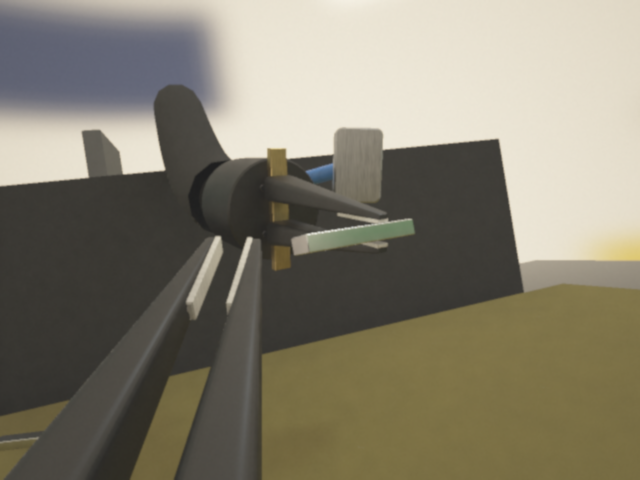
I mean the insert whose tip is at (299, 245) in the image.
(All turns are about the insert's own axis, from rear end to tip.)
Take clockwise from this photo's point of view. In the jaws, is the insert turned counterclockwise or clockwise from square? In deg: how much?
Counterclockwise, 16.9°
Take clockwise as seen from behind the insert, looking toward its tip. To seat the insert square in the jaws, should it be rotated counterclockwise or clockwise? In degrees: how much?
Counterclockwise, 16.9°
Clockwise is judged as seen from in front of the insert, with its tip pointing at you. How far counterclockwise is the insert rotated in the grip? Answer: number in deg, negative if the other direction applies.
16.9
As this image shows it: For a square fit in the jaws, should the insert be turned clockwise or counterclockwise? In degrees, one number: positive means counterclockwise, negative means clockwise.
-16.9
